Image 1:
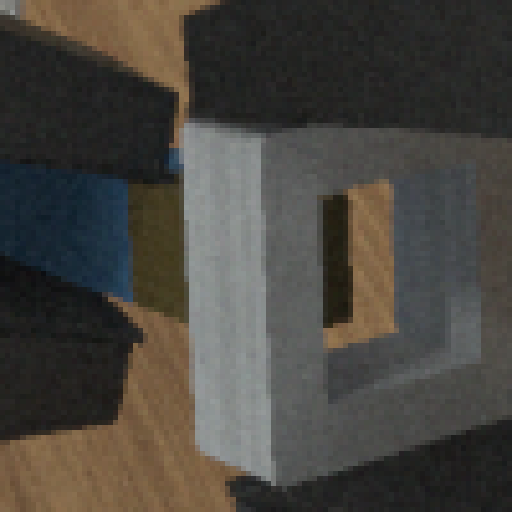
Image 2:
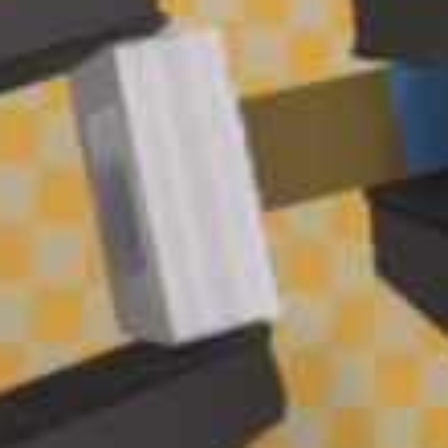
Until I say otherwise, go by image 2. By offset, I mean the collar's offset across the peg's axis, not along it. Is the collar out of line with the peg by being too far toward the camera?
No
